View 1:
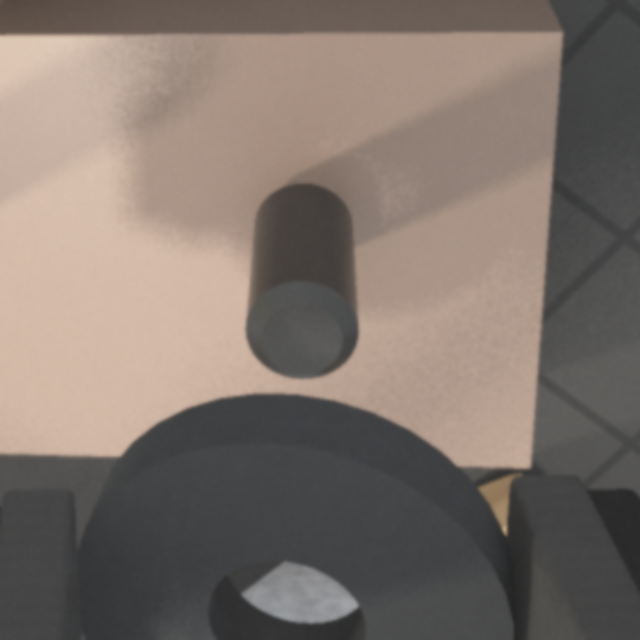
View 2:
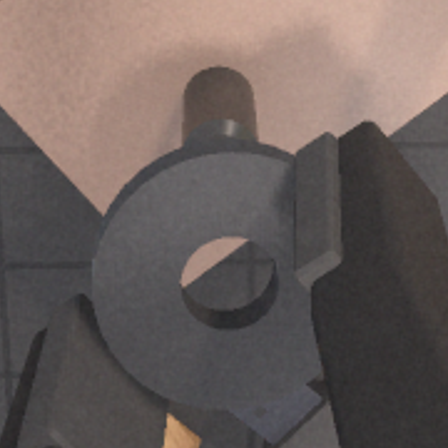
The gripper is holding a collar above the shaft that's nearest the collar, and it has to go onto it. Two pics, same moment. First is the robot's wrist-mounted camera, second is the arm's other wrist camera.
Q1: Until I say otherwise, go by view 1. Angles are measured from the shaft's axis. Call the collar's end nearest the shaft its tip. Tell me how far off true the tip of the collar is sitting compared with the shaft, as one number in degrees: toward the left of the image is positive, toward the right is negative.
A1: -6.9°
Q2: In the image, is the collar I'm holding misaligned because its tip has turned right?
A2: Yes
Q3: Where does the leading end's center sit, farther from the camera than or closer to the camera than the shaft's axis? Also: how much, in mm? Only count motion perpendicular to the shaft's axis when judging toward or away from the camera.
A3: 0.0 mm
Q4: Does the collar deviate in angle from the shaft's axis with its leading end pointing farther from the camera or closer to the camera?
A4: closer
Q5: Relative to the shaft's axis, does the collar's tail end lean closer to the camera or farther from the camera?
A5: farther
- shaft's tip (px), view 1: [301, 339]
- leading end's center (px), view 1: [297, 564]
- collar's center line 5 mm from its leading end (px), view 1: [287, 617]
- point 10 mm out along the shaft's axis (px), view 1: [300, 403]
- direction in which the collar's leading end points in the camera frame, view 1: [0.22, -0.43, 0.88]
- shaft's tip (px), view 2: [221, 160]
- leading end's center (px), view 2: [225, 265]
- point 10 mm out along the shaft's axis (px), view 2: [222, 192]
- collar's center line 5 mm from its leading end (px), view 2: [229, 282]
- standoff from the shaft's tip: 29.7 mm
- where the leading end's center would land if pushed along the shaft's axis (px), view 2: [221, 159]
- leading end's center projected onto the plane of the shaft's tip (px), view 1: [301, 339]
